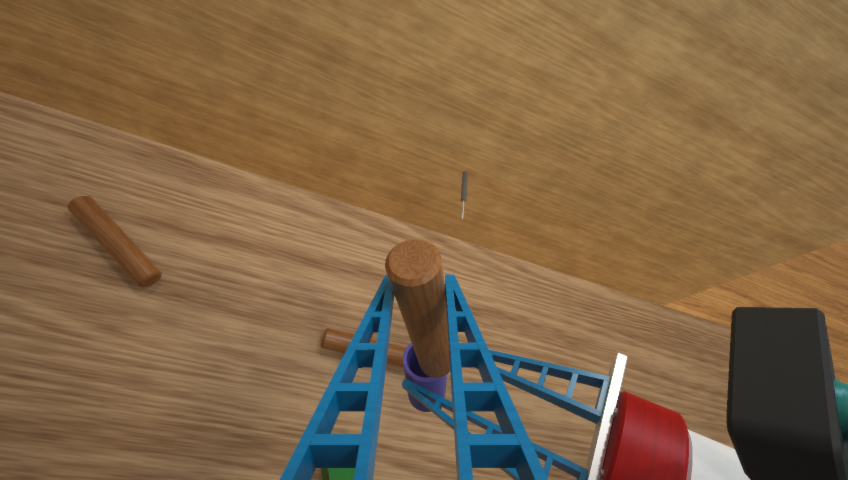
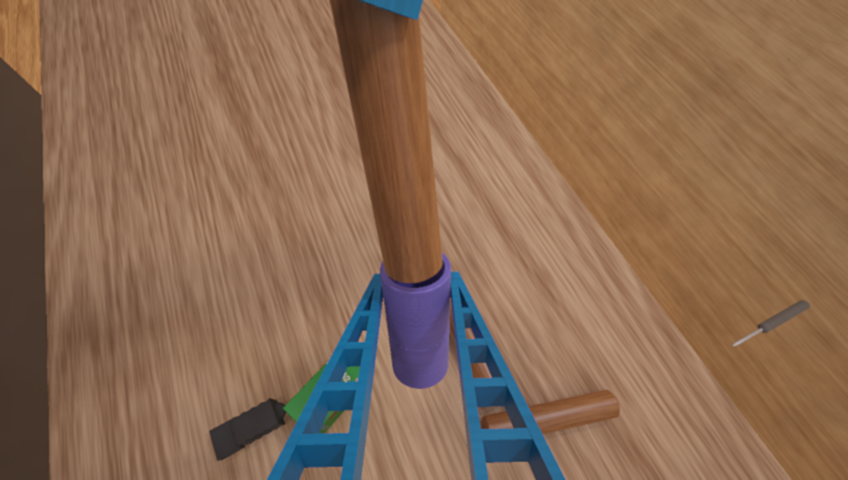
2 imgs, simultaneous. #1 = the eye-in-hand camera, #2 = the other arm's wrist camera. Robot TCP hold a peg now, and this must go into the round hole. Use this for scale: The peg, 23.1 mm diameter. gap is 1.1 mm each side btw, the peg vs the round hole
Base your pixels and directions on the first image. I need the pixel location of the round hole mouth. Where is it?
(425, 358)

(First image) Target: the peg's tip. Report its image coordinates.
(437, 360)

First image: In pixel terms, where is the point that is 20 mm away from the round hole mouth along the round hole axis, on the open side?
(425, 346)

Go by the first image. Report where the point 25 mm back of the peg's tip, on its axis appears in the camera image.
(433, 345)

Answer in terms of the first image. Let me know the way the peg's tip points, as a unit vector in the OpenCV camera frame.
[0.11, 0.60, 0.79]

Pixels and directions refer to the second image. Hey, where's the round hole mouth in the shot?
(415, 266)

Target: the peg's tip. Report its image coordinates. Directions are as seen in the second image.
(414, 267)

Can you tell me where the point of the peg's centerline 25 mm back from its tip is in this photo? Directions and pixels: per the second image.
(405, 213)

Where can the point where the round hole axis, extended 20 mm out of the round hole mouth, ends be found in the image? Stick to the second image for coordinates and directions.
(413, 229)

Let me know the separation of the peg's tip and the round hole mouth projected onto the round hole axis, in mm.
7.6

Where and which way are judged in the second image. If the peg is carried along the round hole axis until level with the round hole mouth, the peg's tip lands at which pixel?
(414, 281)

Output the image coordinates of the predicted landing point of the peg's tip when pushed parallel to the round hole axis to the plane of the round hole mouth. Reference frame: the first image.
(436, 365)

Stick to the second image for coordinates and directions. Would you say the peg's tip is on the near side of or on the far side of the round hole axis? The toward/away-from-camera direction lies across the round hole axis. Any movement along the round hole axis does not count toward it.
near side

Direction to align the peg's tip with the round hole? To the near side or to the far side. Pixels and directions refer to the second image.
far side

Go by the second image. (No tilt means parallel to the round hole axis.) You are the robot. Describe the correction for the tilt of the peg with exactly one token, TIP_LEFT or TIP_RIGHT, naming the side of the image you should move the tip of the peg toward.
TIP_LEFT

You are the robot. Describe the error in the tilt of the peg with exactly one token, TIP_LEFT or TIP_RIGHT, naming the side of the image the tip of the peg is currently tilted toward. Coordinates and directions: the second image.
TIP_RIGHT

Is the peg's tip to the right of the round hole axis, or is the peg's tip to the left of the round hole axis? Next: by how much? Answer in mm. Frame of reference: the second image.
0.6 mm left

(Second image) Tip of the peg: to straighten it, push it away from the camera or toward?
Away
